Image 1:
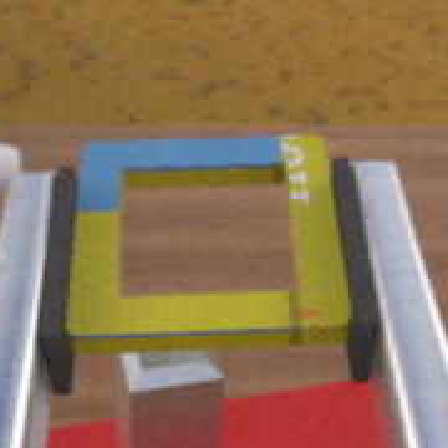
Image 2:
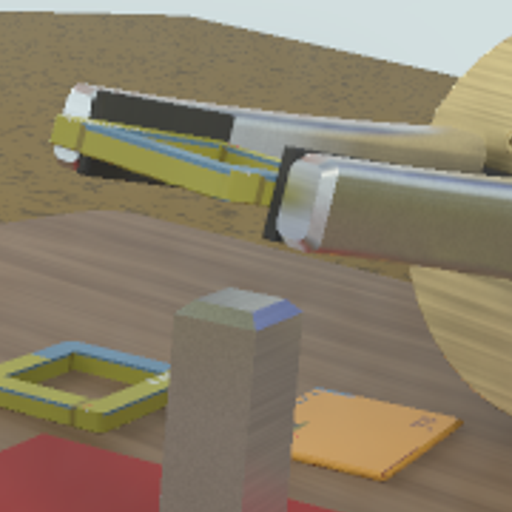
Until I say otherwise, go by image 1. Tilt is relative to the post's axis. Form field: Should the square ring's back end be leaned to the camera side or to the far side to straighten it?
The back end should be leaned 11° to the far side.
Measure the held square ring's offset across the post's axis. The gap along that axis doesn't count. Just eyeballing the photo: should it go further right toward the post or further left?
It should go further left.
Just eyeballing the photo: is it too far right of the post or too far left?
It's too far right.
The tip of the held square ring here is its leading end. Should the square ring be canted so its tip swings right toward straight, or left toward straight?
Left
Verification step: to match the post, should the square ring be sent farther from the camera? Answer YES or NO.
NO
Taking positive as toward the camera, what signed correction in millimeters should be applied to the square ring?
+2 mm
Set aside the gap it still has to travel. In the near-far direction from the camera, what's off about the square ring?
It's too far from the camera.
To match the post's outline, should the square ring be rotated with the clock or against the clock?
against
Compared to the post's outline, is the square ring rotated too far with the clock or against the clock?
with
